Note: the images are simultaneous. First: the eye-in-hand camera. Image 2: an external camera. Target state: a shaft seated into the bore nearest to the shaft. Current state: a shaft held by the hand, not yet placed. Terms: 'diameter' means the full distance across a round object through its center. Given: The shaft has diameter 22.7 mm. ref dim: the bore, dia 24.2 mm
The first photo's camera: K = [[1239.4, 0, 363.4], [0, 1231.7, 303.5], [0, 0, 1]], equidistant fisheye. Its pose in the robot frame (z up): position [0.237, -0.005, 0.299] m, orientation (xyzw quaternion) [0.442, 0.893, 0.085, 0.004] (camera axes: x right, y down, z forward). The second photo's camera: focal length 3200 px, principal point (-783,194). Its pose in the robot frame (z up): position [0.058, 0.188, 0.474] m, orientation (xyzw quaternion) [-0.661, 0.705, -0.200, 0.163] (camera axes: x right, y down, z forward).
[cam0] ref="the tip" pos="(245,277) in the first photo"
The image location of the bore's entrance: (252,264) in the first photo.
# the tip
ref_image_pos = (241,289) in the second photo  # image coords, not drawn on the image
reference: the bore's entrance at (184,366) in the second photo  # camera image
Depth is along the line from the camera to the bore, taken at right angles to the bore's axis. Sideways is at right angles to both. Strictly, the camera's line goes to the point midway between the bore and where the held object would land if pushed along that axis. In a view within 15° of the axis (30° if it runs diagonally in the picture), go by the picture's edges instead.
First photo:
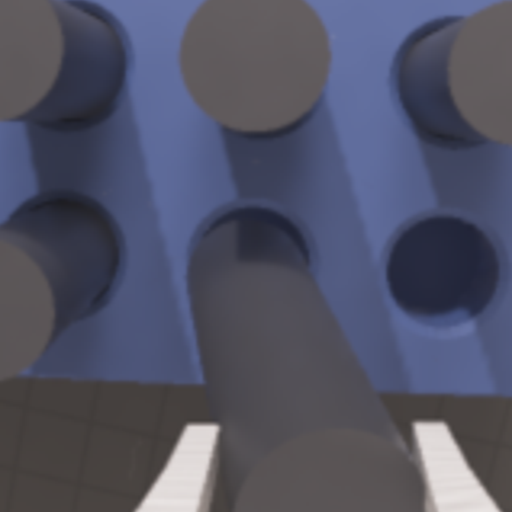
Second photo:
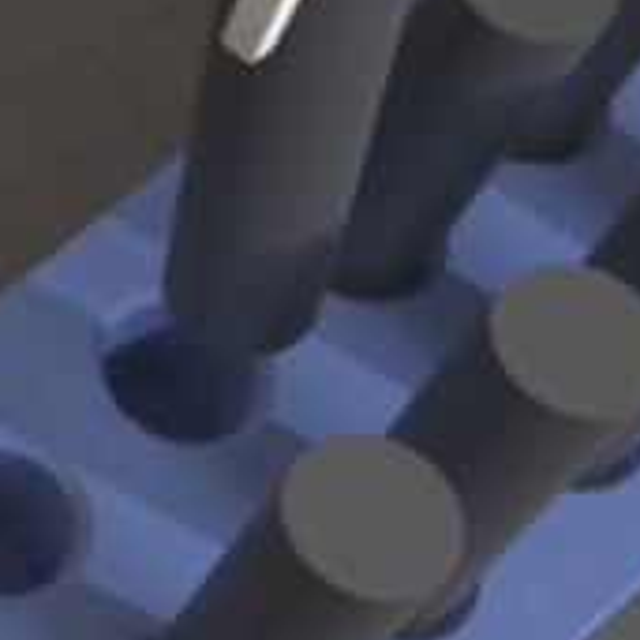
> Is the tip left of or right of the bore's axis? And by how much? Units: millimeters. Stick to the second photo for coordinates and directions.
Right, 0.7 mm

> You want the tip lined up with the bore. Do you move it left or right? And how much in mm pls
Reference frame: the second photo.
Left, 0.7 mm

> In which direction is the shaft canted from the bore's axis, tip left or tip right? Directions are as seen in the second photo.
Right

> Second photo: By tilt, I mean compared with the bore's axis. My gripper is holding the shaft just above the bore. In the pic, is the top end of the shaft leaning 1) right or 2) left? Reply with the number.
2

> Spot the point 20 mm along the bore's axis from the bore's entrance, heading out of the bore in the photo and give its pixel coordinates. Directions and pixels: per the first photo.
(250,277)

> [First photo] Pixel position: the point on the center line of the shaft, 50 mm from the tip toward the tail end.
(277,368)

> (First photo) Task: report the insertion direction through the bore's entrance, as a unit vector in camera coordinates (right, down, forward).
[-0.07, -0.15, 0.99]

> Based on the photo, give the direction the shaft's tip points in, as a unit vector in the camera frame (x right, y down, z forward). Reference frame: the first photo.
[-0.19, -0.30, 0.94]

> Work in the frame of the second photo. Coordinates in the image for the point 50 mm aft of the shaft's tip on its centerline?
(284,105)

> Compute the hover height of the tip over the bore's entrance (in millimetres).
24.8 mm

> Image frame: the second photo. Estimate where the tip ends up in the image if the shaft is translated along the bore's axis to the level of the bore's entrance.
(190,366)

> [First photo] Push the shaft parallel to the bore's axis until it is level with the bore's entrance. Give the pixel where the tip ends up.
(248,262)
